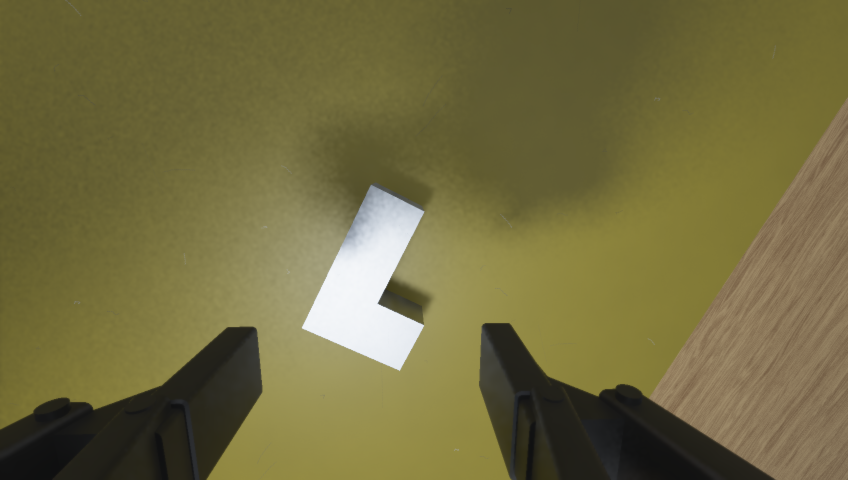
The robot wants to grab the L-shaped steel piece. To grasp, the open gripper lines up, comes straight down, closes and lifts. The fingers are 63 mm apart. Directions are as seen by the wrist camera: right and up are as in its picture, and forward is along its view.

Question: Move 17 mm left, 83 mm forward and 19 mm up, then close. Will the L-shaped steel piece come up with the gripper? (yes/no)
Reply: yes

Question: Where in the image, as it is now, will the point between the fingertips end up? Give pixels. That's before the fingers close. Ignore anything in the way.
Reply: [362, 269]
